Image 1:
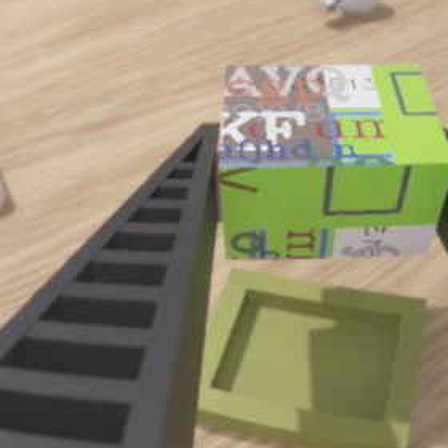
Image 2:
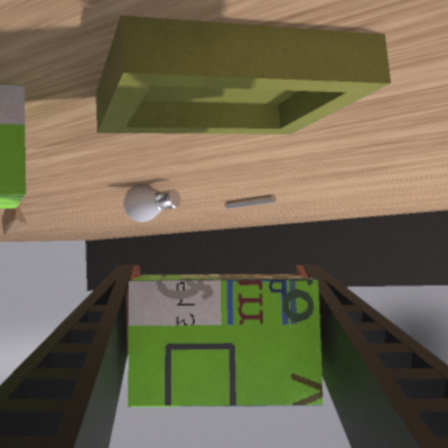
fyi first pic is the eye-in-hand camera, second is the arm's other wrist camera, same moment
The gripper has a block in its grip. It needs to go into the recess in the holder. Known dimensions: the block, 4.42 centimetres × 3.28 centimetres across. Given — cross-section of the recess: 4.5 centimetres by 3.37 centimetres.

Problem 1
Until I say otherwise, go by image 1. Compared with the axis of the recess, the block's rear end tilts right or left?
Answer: Right
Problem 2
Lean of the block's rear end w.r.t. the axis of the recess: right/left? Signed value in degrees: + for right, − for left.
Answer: 3.2
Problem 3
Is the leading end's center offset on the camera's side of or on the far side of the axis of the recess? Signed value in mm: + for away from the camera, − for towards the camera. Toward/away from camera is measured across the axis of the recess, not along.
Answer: 17.2
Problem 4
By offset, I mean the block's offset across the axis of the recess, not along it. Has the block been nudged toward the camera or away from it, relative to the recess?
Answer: Away from it
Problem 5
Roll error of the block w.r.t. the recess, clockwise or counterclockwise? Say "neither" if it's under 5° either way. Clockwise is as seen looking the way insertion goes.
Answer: Counterclockwise
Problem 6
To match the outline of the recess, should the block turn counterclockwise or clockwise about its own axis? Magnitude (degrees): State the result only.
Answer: 16.1° clockwise
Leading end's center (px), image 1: (322, 204)
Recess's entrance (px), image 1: (309, 352)
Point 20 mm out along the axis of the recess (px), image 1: (310, 312)
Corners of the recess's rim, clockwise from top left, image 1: (246, 288), (401, 314), (383, 422), (209, 387)
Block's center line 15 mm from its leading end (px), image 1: (327, 157)
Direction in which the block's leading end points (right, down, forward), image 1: [0.01, 0.82, 0.58]
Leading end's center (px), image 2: (219, 276)
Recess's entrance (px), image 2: (227, 111)
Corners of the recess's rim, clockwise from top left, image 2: (151, 85), (347, 92), (280, 128), (125, 127)
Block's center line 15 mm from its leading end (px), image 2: (220, 335)
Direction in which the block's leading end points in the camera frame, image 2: [-0.01, -0.99, 0.15]
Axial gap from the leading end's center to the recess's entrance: 40.4 mm
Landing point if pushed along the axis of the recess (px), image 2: (209, 128)
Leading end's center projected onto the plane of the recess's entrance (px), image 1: (319, 300)
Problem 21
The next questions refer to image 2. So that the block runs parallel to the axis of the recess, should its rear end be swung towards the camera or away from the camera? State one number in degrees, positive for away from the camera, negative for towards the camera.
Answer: 0.9
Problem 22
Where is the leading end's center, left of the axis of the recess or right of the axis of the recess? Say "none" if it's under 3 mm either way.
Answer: Left
